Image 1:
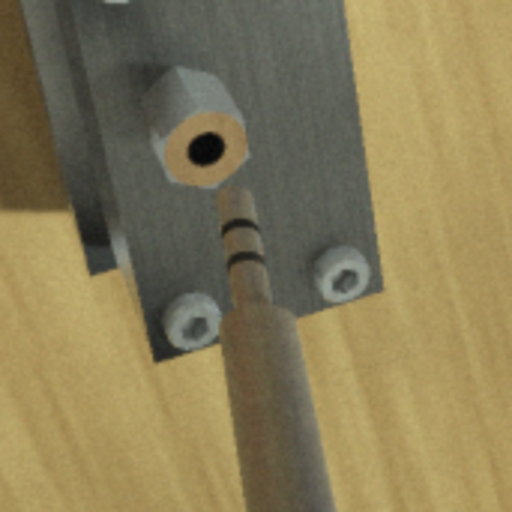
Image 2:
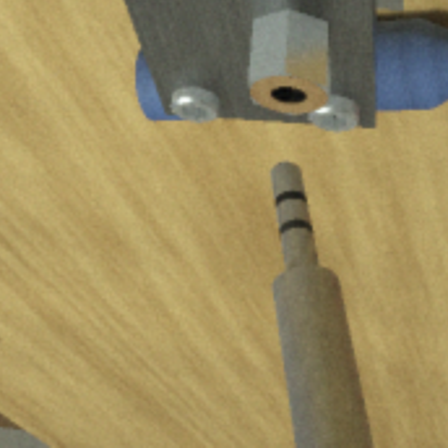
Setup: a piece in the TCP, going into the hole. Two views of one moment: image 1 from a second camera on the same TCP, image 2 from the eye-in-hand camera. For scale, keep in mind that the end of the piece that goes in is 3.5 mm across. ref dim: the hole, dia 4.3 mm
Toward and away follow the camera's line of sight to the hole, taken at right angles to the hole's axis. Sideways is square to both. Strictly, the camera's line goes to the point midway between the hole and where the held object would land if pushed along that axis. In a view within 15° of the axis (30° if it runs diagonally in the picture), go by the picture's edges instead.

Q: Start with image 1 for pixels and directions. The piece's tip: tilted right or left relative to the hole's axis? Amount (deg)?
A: 16° right
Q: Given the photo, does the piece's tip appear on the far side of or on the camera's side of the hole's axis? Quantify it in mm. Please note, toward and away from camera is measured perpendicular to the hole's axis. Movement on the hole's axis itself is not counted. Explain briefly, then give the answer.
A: Image 1: tip at (232, 193), hole at (206, 149)
Image 2: tip at (284, 168), hole at (288, 94)
Let g be the gap along the axis, d the offset away from image 1's camera, and s the offset to the right in image 1
s ≈ 0.2 mm
In image 1 it looks 4.8 mm out along the axis: 0.63 g + 0.78 d = 4.8
In image 2 it looks 8.0 mm out along the axis: 0.89 g - 0.43 d + 0.16 s = 8.0
Solving: g = 8.6 mm, d = -0.8 mm
Answer: 0.8 mm to the camera's side
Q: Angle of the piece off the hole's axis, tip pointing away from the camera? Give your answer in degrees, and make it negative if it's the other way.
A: -10
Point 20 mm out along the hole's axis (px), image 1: (278, 280)
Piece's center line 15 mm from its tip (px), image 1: (259, 337)
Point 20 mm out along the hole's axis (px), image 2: (278, 270)
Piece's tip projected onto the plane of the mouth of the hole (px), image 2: (289, 98)
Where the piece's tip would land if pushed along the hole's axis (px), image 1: (204, 142)
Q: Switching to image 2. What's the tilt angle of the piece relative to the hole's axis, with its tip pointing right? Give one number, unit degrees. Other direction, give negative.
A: -11
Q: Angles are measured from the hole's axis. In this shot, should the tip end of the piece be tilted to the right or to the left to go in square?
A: It should be tilted to the right.
